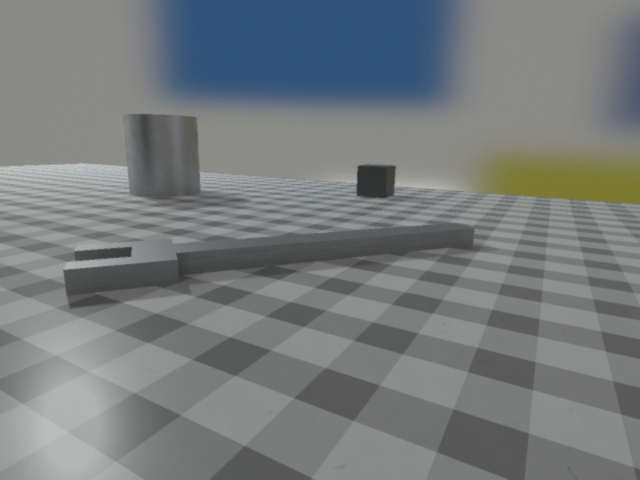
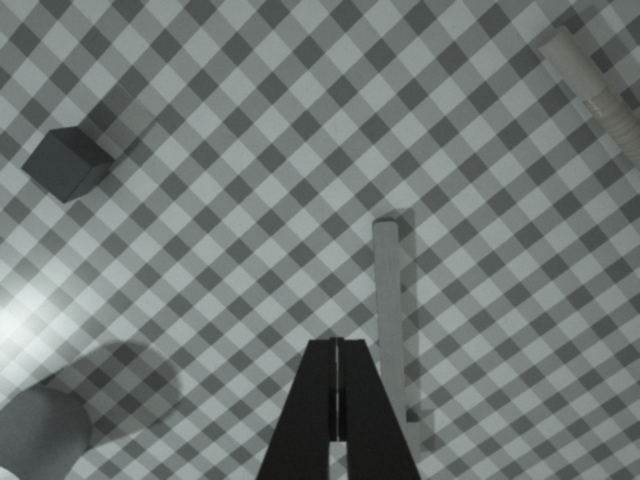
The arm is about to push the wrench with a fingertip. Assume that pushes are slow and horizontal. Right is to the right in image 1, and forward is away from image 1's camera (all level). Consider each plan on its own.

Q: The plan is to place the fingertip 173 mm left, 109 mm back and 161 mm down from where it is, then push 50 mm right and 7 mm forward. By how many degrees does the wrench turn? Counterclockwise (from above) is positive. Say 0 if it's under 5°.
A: 9

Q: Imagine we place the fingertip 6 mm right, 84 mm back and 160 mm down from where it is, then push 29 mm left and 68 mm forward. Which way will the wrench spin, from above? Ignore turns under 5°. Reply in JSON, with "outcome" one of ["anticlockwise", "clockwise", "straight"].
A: {"outcome": "anticlockwise"}

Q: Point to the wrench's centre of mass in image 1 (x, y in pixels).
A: [289, 249]

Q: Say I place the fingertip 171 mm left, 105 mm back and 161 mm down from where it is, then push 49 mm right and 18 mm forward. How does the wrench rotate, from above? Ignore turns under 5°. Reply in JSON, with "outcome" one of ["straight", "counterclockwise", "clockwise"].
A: {"outcome": "straight"}

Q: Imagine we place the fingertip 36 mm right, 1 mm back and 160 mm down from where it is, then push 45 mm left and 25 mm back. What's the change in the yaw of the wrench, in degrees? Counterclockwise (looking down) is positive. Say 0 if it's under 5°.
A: 0

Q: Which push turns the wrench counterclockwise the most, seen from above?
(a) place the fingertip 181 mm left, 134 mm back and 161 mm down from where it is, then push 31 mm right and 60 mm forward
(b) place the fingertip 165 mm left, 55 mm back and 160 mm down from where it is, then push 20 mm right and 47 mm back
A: (b)

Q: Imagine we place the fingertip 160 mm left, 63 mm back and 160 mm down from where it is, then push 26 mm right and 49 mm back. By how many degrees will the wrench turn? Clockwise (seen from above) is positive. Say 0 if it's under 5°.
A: -23

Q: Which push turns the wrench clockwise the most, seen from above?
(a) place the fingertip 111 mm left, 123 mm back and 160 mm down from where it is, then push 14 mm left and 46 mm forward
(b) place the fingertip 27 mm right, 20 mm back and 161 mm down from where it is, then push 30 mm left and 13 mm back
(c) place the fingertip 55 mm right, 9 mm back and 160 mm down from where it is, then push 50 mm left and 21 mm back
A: (a)
